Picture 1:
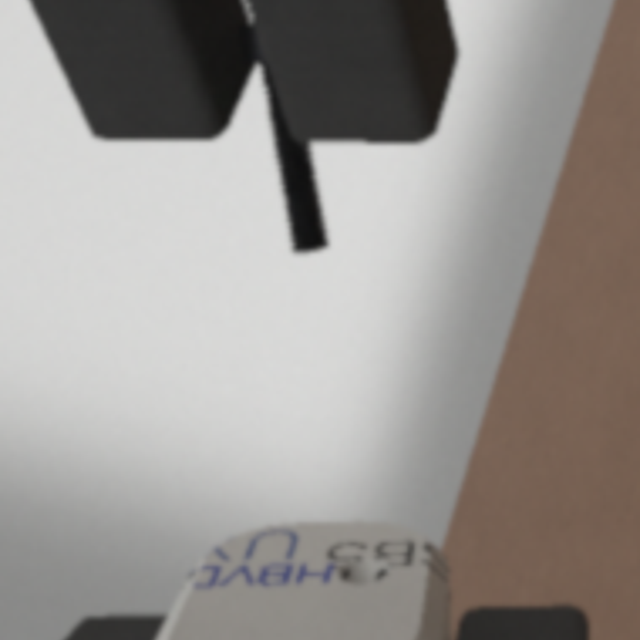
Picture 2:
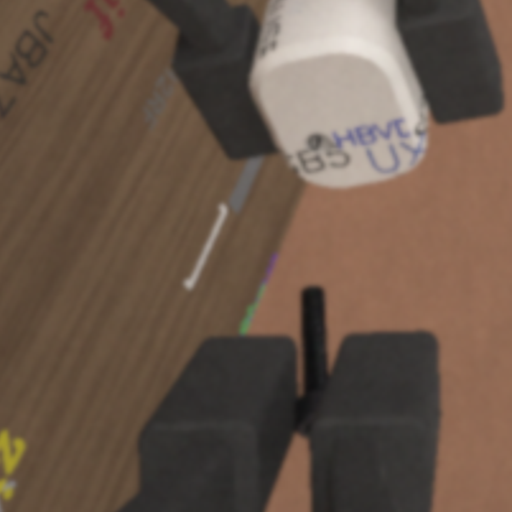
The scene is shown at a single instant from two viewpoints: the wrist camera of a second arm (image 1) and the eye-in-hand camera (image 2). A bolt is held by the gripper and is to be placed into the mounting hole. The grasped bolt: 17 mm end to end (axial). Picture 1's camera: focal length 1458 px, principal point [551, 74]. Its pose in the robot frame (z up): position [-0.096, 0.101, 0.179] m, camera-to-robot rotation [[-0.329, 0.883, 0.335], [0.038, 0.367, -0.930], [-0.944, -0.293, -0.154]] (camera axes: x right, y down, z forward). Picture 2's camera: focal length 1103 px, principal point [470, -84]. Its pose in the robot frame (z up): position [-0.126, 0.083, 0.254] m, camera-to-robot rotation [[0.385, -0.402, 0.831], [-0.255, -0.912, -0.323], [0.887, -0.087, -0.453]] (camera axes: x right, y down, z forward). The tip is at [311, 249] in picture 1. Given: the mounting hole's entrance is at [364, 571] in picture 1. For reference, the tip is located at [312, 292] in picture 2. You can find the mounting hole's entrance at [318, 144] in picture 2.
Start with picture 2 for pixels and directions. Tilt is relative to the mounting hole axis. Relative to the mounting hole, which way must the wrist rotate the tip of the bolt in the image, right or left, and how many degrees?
Right, 7.7 degrees
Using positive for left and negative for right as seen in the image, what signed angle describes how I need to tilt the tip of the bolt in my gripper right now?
-7.7°
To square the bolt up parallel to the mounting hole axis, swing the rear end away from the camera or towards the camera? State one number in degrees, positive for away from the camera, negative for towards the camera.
+1.8
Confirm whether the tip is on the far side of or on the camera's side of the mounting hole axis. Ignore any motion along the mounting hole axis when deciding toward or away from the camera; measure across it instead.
camera's side
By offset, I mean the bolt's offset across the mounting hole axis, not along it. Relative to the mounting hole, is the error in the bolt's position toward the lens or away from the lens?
Toward the lens
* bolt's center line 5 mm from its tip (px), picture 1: [299, 183]
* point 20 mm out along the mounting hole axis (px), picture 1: [353, 319]
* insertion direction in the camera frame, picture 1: [0.02, 0.99, 0.13]
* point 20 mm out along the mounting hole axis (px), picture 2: [301, 263]
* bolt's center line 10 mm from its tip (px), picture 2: [315, 367]
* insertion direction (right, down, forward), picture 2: [-0.01, -0.56, 0.83]
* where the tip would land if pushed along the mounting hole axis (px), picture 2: [334, 133]
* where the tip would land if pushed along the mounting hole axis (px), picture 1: [326, 581]
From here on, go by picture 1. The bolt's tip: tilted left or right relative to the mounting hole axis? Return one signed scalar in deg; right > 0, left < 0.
+7.5
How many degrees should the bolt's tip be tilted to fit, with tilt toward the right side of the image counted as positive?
-7.5°
